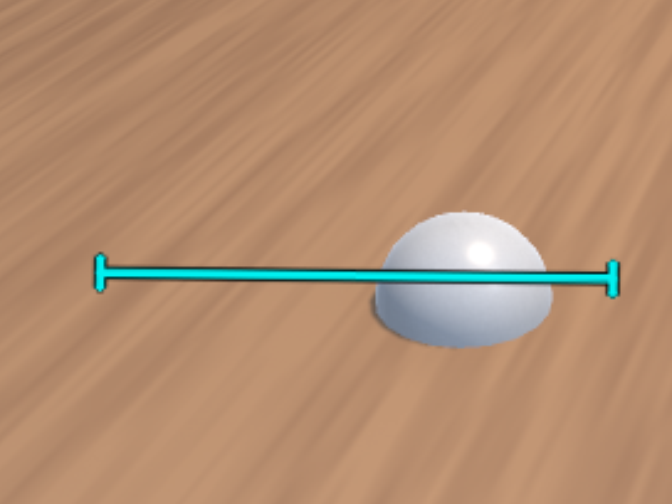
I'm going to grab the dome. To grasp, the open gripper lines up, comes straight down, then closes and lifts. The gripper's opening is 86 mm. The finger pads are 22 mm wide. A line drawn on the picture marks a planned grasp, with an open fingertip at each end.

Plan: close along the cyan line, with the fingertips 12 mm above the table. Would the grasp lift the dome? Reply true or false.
false
